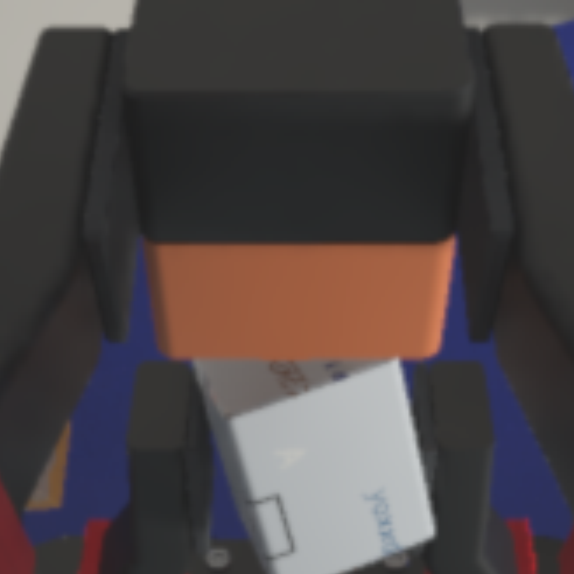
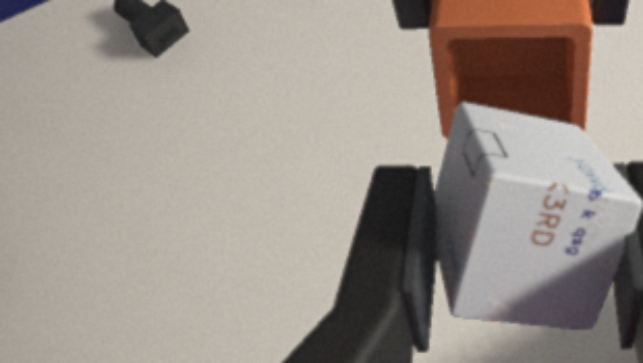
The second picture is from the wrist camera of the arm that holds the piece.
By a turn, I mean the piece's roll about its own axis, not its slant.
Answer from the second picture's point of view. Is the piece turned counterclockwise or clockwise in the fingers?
clockwise
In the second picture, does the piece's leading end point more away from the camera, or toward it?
away
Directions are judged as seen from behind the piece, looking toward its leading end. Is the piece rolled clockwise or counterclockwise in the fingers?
clockwise
